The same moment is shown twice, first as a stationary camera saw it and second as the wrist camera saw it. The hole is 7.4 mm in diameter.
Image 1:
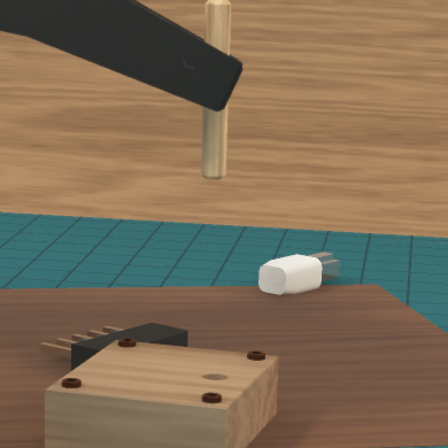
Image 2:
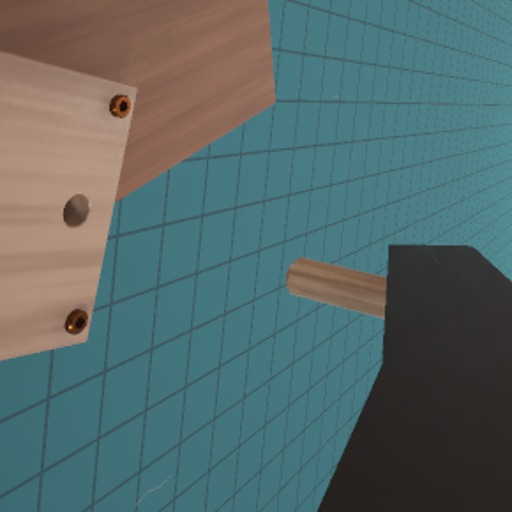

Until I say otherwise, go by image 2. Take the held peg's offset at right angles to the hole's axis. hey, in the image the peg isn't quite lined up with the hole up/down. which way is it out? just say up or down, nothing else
down

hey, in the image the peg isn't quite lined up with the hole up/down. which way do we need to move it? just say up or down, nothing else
up

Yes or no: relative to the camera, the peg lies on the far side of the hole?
No

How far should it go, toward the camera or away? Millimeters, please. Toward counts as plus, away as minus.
-2 mm
